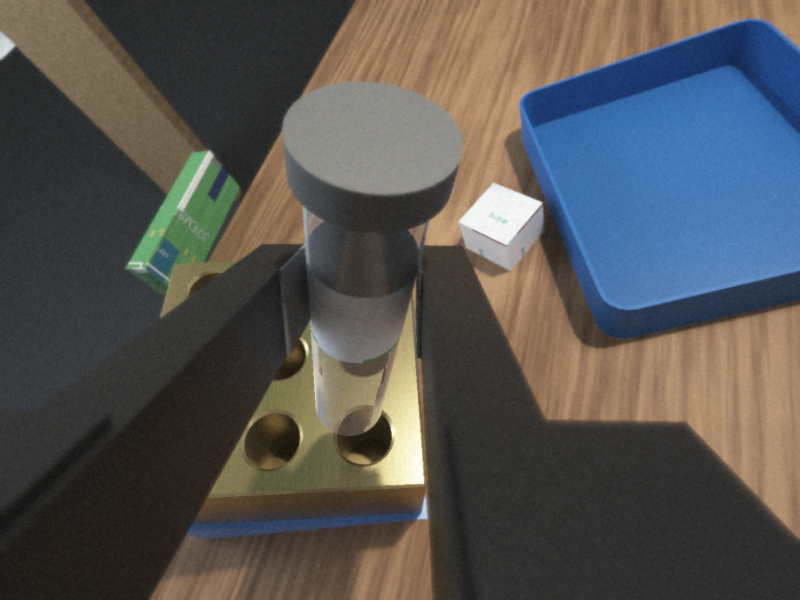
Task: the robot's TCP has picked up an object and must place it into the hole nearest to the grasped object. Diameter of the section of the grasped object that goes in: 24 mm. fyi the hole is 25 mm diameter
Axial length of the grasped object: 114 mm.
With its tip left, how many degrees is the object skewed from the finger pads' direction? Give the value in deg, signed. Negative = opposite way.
8

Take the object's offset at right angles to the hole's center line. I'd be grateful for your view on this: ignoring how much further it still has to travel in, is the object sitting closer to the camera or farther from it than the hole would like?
closer

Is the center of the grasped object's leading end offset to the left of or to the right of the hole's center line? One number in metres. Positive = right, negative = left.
-0.002

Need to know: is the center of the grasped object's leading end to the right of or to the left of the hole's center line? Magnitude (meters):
Left, 0.002 m
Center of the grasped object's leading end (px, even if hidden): [349, 404]
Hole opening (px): [364, 434]
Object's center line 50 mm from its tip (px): [356, 334]
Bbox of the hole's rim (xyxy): [336, 407, 391, 463]
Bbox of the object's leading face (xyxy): [319, 376, 379, 433]
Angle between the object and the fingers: 55 degrees
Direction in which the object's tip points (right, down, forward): [-0.13, 0.57, 0.81]
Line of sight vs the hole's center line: 17 degrees
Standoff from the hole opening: 0.046 m
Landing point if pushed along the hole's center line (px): [360, 439]
